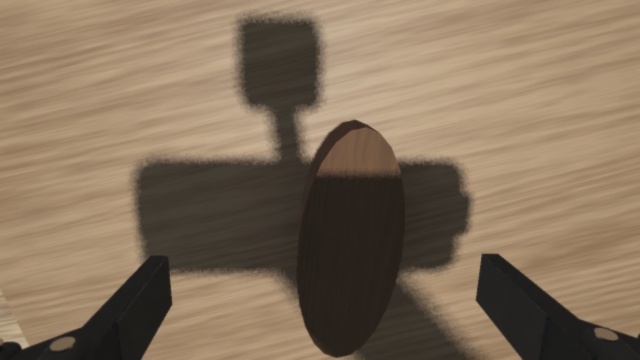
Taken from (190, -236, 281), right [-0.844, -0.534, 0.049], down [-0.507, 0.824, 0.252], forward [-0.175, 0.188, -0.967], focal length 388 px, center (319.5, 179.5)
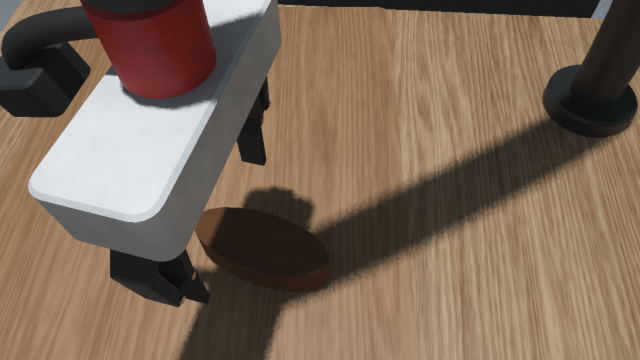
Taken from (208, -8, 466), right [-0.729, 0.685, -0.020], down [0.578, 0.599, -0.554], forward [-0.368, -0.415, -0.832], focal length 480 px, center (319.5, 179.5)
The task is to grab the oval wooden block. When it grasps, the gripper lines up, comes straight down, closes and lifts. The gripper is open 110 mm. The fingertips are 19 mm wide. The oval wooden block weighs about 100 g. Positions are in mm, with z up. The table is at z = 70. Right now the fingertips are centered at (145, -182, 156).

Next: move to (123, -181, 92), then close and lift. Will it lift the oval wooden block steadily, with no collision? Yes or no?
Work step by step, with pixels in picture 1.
Open fingertips: (247, 240) and (455, 239)
Their height above the table: 22 mm
Way in: clear.
The fingers overlap it by 13 mm from their tips.
Width at the pads: 51 mm
Once gripped, the pads press on it head-on.
Weight: about 100 g
Center of mass: (346, 237), 1 mm horizontally from the middle of where it's gripped
The pads can hold that.
Answer: Yes
